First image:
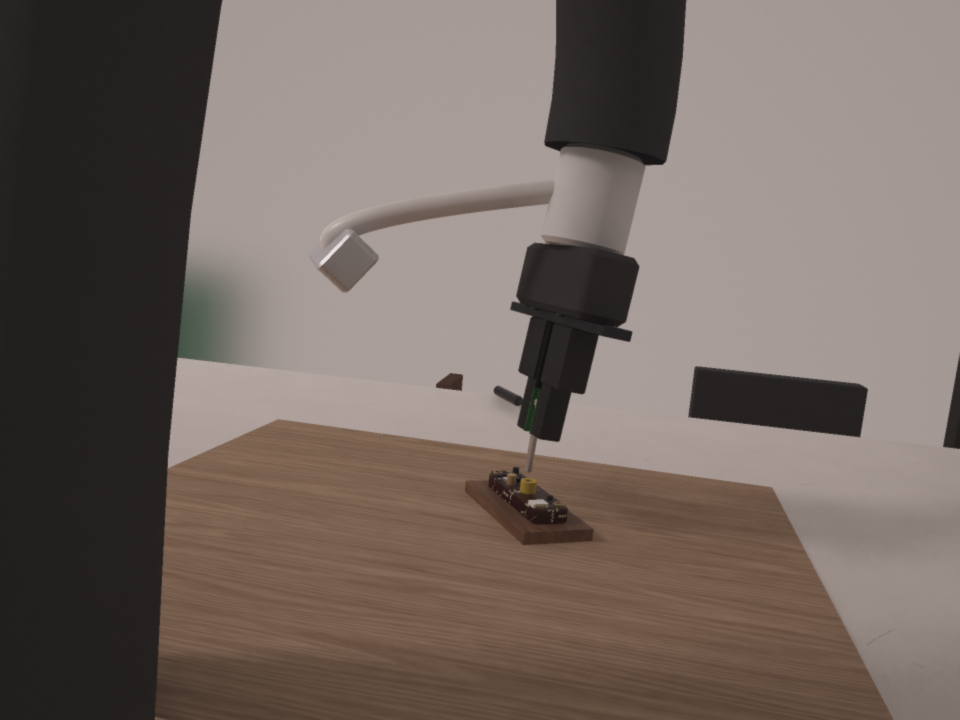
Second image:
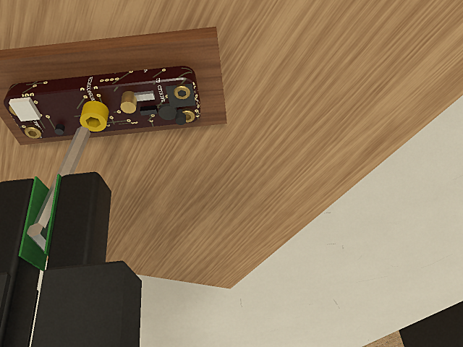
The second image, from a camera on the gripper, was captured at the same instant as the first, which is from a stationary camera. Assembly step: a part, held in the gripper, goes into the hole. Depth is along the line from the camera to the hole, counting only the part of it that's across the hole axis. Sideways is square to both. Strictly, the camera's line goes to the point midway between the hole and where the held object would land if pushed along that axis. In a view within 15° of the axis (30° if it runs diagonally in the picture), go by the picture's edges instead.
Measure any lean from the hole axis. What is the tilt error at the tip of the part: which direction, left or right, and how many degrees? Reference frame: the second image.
Right, 8°
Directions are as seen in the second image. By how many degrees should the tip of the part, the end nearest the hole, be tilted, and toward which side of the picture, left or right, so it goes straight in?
8° to the left
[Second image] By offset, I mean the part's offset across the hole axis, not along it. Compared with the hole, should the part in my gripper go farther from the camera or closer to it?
It should go farther from the camera.
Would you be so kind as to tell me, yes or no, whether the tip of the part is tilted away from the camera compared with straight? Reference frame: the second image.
No
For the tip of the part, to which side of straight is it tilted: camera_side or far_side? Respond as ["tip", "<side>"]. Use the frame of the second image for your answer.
["tip", "camera_side"]
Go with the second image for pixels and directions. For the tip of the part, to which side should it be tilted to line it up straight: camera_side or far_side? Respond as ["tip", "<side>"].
["tip", "far_side"]
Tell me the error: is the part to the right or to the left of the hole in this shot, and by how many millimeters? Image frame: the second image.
To the left, 2.5 millimeters
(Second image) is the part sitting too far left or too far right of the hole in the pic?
too far left
